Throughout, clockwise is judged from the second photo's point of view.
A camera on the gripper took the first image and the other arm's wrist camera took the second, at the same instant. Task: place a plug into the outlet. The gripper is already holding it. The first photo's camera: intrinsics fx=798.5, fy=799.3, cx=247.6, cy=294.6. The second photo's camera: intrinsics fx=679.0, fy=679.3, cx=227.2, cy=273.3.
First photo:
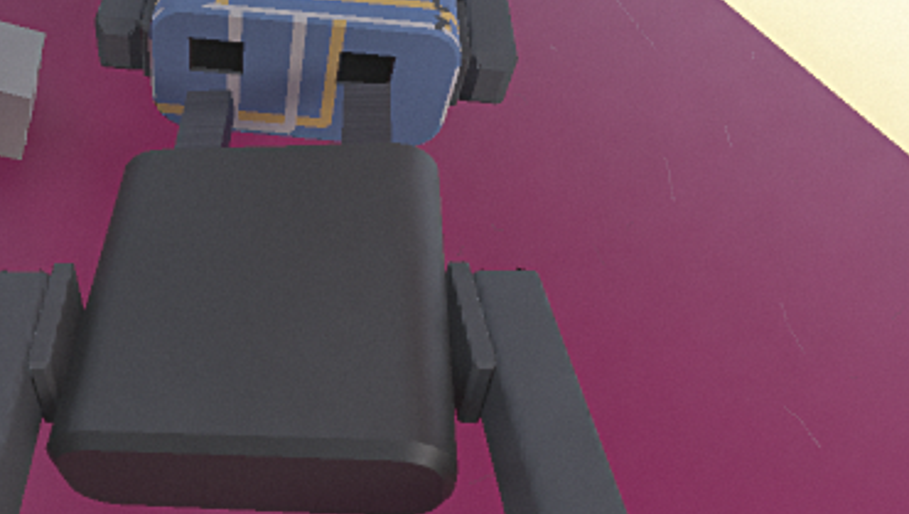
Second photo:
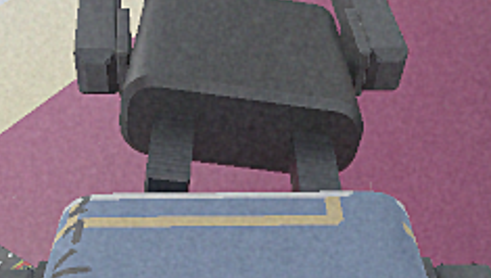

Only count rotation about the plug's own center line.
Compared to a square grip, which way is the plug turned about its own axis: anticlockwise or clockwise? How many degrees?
Clockwise, 6.5°
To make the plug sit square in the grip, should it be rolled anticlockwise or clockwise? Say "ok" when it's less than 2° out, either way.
Anticlockwise
